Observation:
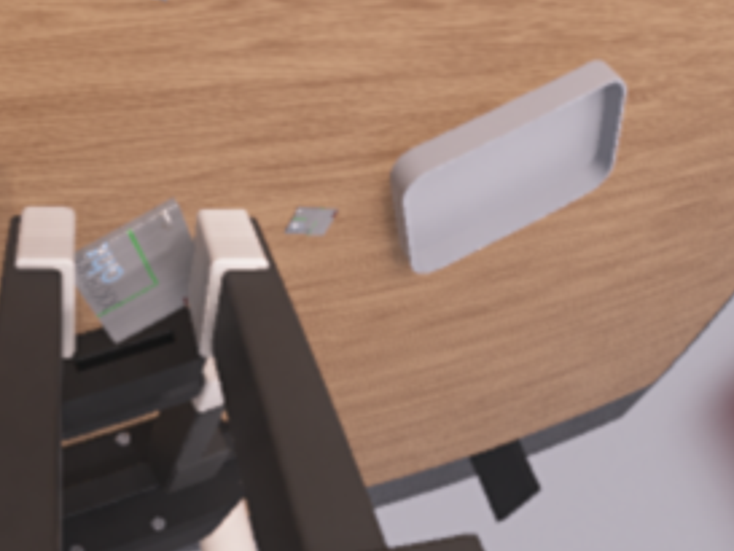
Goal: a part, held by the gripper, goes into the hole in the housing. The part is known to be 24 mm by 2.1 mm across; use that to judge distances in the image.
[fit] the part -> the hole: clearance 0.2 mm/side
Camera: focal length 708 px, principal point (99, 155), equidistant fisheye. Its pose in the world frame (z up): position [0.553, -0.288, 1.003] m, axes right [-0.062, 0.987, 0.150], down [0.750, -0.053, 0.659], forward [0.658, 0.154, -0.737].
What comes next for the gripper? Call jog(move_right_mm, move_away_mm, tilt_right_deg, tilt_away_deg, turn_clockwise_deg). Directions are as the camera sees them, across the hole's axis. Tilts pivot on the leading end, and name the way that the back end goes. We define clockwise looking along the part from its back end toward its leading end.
jog(-6.6, -2.7, 20, 5, 3)
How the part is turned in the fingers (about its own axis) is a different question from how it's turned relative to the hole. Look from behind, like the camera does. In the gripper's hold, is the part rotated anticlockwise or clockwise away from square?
It's rotated anticlockwise by 21.8 degrees.
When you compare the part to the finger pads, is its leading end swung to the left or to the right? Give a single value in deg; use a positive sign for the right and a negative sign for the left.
20.8
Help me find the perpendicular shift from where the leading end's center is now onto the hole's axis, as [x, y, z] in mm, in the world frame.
[0.3, -7.1, 0.3]
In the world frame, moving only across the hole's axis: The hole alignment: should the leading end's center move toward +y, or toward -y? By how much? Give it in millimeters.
-y, 7.1 mm
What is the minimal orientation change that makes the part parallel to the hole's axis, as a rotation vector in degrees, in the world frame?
[-2, 2, -21]
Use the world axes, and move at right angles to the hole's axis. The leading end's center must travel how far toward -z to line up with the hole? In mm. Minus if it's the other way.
-0.3
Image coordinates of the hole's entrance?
(125, 350)
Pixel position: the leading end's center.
(162, 313)
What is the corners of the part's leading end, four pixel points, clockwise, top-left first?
(112, 336), (208, 283), (212, 289), (116, 343)
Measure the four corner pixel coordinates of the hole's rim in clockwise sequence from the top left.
(74, 361), (171, 331), (175, 339), (78, 370)
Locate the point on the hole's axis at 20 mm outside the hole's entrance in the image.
(132, 307)
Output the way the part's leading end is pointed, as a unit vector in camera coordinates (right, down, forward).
[0.32, 0.64, 0.70]
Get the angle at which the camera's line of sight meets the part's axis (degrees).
31.8°
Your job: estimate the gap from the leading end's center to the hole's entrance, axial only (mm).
15.4 mm
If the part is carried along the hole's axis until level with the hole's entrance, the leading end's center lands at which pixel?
(155, 345)
